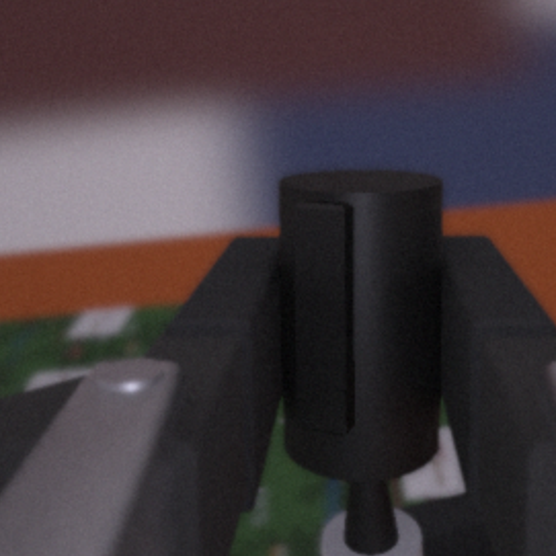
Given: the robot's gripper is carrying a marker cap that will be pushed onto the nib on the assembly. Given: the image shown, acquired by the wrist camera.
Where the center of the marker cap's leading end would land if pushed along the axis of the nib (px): (363, 468)
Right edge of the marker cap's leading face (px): (439, 441)
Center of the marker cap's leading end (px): (361, 442)
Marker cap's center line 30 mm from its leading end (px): (360, 208)
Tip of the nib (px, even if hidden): (367, 461)
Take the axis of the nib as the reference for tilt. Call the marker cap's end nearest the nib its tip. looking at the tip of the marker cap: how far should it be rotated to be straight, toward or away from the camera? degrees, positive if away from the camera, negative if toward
+4°
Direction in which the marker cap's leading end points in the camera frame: [0.01, 0.99, 0.15]
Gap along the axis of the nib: 3.8 mm
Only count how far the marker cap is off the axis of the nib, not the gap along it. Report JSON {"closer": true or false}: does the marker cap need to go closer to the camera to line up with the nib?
{"closer": false}
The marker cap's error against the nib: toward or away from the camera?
Toward
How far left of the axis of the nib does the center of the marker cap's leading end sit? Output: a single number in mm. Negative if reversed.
0.6
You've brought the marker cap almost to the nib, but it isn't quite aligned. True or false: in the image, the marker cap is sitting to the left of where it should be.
True
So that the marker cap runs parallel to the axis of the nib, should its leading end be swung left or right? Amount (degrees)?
Right, 3°
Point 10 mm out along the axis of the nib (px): (363, 390)
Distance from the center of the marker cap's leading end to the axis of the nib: 1.7 mm
